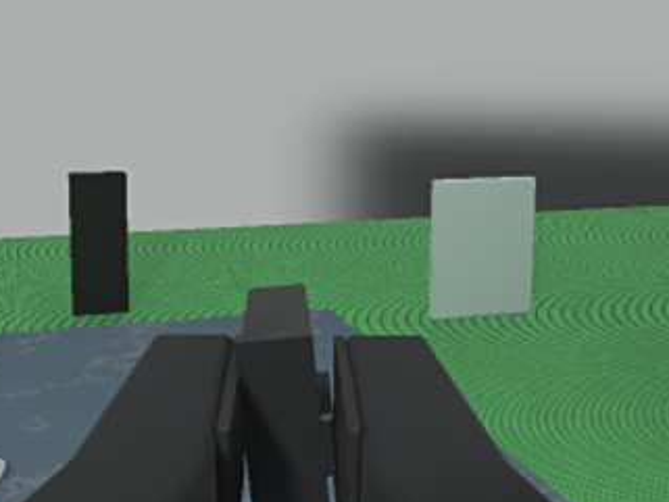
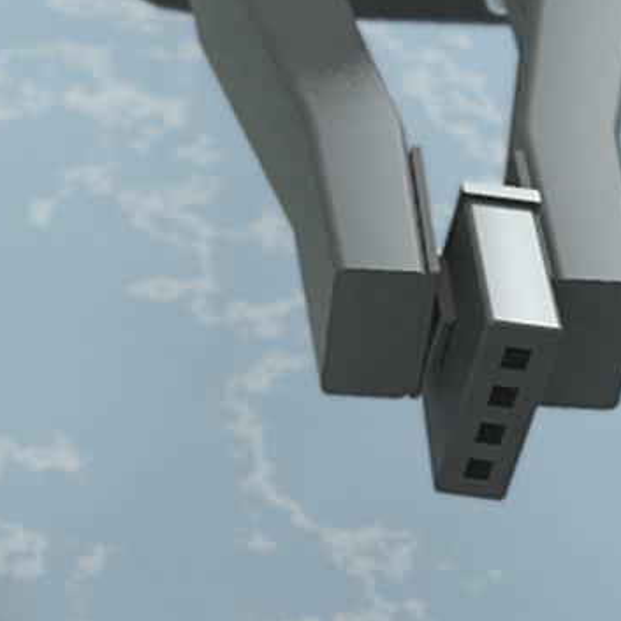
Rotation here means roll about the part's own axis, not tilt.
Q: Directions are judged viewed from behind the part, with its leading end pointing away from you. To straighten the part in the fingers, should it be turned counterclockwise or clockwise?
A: clockwise

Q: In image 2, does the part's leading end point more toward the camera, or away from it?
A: toward
